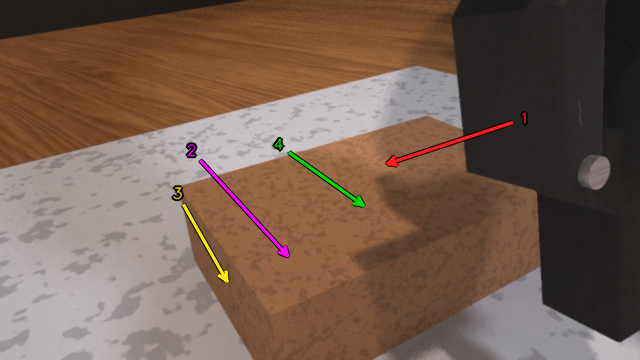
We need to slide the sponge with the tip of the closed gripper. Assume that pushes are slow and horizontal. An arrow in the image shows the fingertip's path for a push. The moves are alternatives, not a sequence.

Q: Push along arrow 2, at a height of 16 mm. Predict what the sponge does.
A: It slides, and turns counterclockwise by about 30° (seen from above).

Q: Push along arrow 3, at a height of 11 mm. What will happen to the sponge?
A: It slides, and turns counterclockwise by about 25° (seen from above).

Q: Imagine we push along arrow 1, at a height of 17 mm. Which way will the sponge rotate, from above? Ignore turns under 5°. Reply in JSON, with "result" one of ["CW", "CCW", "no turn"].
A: {"result": "CCW"}
